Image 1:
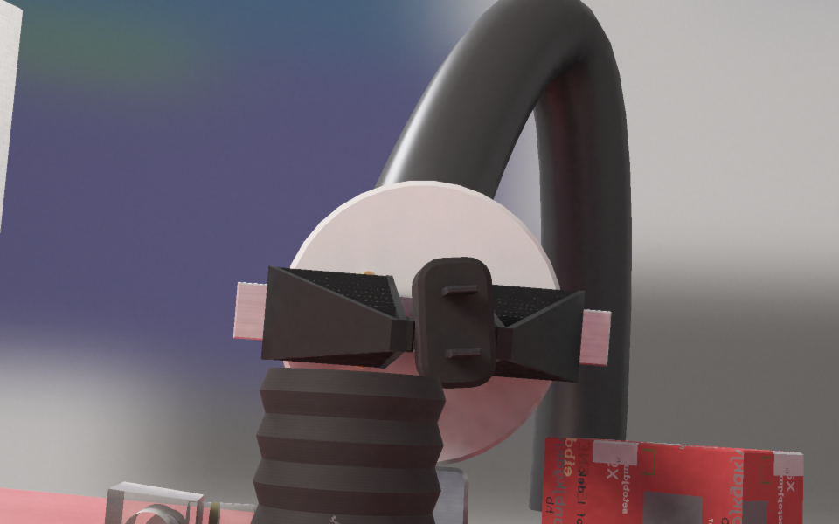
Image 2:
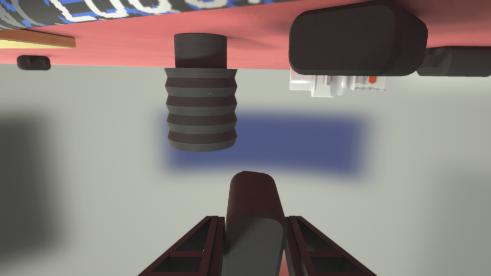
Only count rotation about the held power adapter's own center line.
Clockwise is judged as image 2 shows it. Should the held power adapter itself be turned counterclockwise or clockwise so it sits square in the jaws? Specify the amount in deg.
counterclockwise, 7°
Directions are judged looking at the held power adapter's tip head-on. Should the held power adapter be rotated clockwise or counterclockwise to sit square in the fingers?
clockwise
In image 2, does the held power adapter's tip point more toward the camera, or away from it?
away
